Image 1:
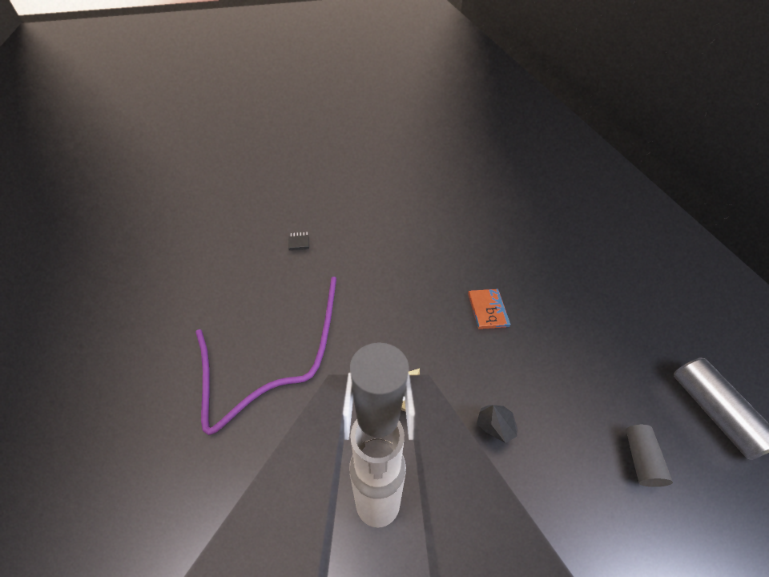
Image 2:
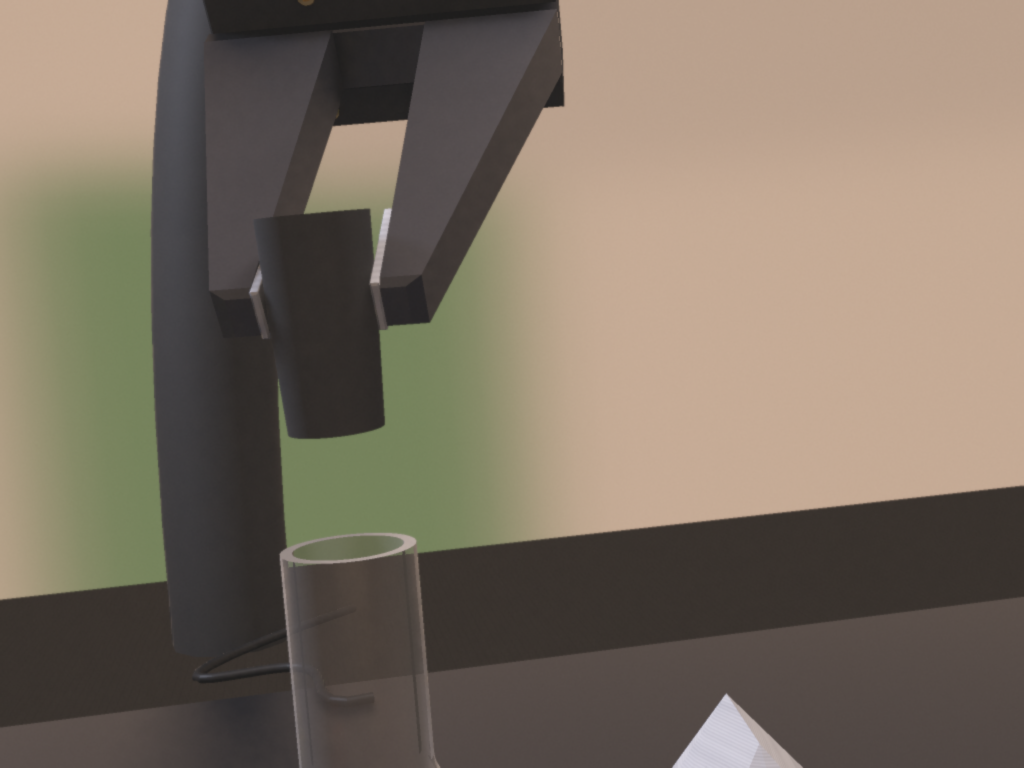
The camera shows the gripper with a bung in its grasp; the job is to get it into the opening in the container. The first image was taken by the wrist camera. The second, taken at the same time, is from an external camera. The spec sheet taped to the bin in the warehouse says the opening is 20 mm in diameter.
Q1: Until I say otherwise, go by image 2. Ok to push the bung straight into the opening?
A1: No. Swing the bung's top 2.8 deg away from the viewer, pivoting on its tip. Then guide it straight in.

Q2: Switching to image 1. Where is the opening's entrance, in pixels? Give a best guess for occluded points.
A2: (377, 435)

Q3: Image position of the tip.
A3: (377, 416)

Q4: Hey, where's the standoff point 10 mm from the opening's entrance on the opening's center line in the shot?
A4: (377, 426)

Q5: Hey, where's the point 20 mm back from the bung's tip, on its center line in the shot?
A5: (378, 392)

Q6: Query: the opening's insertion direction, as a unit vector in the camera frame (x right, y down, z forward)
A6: [0.00, 0.64, 0.77]

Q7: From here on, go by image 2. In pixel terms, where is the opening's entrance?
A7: (348, 547)

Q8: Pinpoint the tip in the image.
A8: (336, 429)

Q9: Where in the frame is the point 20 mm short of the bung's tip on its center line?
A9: (323, 317)

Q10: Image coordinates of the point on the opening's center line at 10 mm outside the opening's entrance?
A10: (343, 492)

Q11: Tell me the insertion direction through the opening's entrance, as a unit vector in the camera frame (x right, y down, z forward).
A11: [0.08, 0.99, 0.08]

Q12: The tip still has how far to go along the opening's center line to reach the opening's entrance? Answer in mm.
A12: 21.3 mm

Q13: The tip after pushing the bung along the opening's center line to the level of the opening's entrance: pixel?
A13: (347, 547)

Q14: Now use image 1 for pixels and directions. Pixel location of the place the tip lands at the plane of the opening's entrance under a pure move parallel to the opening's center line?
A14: (378, 435)
